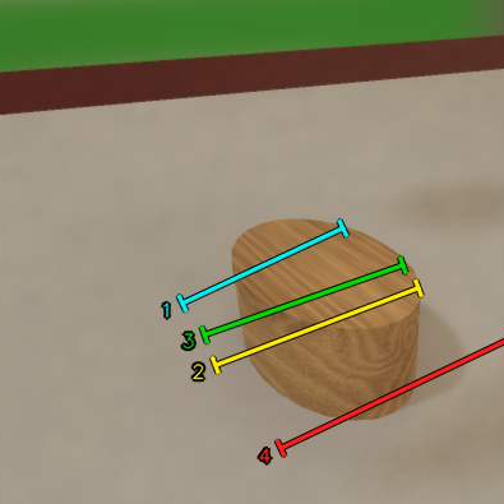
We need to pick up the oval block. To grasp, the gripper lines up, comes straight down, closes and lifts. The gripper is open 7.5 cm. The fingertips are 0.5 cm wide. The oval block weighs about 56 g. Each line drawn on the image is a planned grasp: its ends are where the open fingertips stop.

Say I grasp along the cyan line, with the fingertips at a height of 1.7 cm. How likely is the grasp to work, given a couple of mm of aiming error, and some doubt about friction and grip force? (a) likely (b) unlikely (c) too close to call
b
